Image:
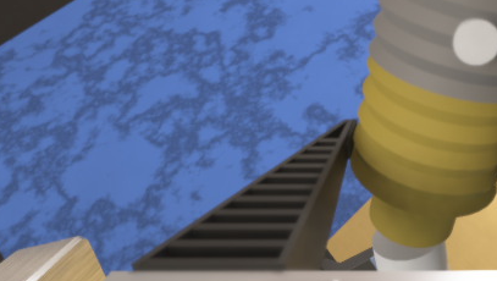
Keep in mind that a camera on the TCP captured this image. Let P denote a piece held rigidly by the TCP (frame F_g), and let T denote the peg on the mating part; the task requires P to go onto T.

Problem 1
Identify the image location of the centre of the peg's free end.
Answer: (407, 235)
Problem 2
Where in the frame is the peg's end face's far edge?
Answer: (404, 213)
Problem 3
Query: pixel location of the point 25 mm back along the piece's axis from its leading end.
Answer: (427, 158)
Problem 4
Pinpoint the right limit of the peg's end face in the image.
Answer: (443, 227)
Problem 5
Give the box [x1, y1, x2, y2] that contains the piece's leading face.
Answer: [369, 189, 452, 248]
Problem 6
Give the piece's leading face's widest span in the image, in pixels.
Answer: 85
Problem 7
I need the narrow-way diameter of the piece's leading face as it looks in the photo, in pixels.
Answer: 56
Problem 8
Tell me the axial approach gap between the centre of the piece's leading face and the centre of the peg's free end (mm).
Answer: 6
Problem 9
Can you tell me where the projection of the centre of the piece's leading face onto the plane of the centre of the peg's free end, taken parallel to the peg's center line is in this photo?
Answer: (413, 230)
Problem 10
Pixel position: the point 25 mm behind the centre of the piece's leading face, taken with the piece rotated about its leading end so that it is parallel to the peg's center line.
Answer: (401, 155)
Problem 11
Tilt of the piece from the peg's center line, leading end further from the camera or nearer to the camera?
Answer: further
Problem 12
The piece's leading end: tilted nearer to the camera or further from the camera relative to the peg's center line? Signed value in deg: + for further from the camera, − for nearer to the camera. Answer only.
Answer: 7
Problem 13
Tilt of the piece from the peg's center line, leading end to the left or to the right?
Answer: left
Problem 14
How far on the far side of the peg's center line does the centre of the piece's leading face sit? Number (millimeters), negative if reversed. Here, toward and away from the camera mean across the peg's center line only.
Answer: 2
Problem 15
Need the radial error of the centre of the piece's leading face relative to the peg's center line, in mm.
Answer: 3
